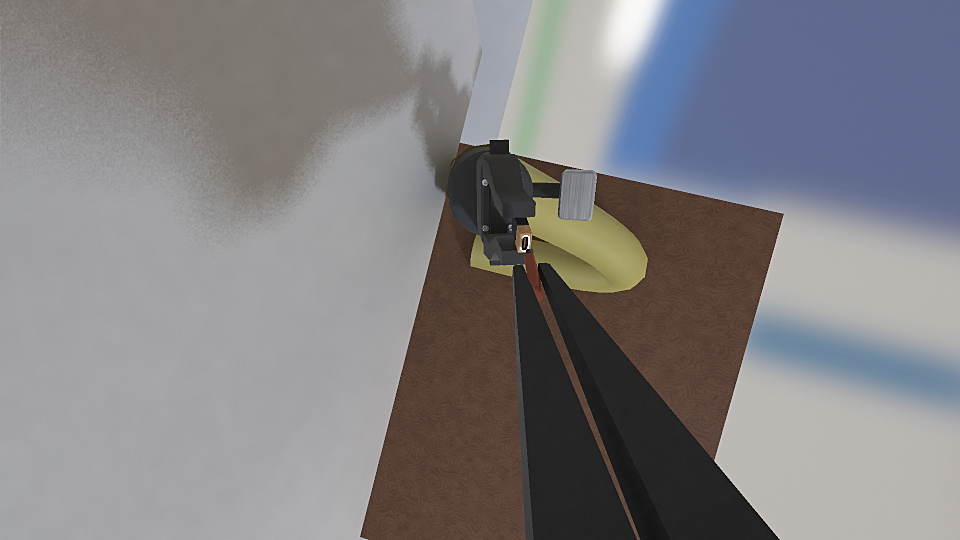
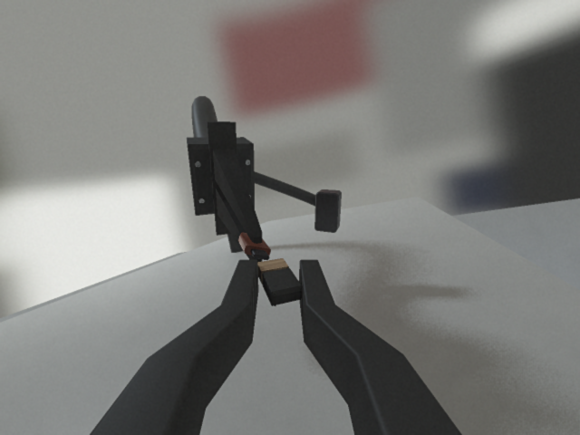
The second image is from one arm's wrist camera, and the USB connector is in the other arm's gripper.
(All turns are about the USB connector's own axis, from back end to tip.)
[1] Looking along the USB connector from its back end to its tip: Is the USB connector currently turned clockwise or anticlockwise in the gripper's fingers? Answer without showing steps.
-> anticlockwise
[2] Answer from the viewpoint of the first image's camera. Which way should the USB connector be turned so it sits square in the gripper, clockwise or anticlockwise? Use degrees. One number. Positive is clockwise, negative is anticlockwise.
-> 19
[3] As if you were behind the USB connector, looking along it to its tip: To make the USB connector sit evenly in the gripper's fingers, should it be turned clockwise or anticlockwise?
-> clockwise
